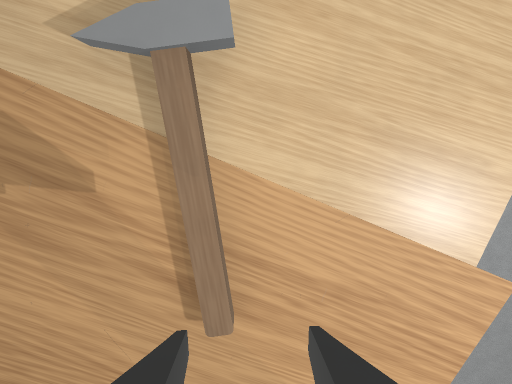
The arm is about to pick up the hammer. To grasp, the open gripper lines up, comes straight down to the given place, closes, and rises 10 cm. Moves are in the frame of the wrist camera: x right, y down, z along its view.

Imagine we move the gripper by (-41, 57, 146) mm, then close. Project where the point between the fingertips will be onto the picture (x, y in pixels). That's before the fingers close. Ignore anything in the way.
(209, 323)

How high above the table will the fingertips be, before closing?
8 mm

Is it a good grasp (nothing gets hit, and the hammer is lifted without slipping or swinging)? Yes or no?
No
